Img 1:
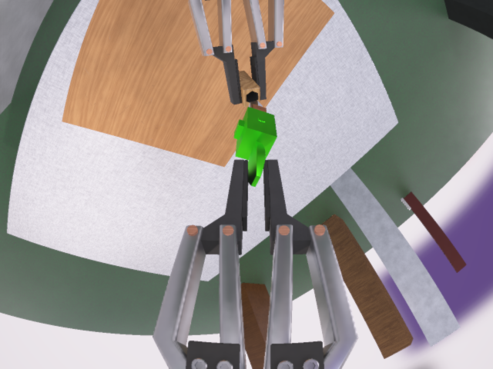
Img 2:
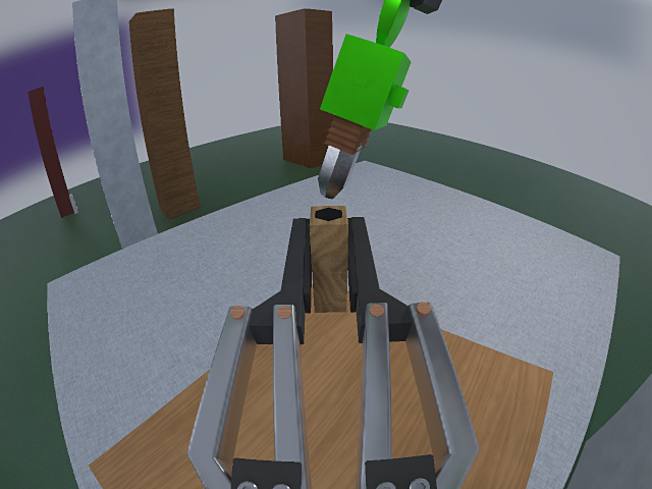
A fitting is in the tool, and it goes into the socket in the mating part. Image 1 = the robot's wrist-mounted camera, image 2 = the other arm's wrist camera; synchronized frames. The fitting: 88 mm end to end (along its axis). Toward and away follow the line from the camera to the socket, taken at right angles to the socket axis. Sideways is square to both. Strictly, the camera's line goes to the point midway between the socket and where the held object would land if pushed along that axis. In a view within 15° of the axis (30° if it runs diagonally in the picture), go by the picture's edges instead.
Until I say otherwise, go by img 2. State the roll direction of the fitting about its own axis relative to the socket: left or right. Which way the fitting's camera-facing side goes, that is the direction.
Left

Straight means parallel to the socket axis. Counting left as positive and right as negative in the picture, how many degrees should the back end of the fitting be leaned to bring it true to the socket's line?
19°
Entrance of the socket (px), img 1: (252, 97)
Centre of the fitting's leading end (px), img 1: (255, 103)
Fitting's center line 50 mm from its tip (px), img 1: (255, 139)
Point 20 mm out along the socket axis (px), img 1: (260, 108)
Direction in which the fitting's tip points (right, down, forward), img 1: [0.02, -0.72, 0.69]
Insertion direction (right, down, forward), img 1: [-0.31, -0.69, 0.66]
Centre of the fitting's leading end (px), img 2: (327, 195)
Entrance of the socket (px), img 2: (328, 214)
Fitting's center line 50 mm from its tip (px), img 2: (373, 70)
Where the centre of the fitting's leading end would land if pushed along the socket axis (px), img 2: (328, 211)
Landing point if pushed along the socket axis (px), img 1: (252, 100)

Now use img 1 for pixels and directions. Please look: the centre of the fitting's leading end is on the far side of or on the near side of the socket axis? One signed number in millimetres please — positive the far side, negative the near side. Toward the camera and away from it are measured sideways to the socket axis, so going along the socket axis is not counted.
2.4
